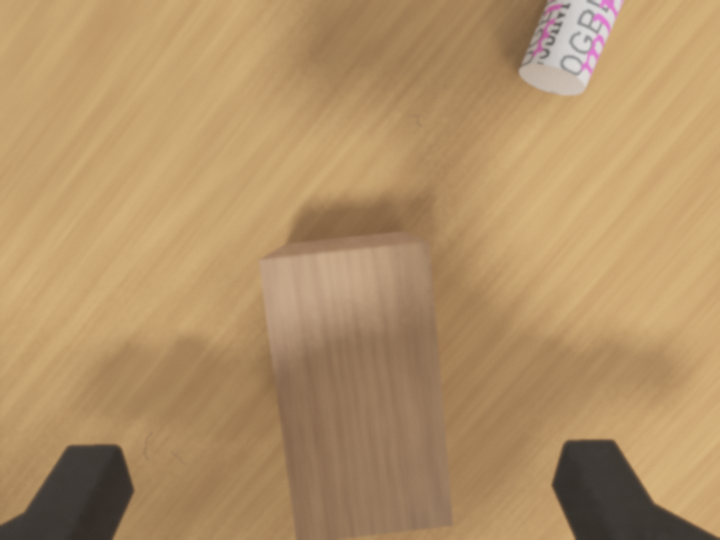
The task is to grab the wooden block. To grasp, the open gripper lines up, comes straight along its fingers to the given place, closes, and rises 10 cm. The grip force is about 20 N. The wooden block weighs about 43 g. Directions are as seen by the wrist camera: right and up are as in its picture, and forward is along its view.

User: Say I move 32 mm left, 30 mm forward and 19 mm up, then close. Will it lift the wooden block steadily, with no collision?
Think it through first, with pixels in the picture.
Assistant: Open fingertips: (60, 346) and (388, 345)
Their height above the table: 6 mm
Way in: a finger hits the wooden block at (408, 479).
Answer: No

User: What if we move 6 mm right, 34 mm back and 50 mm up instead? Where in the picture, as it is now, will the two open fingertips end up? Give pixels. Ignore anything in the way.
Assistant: (46, 179) and (704, 183)
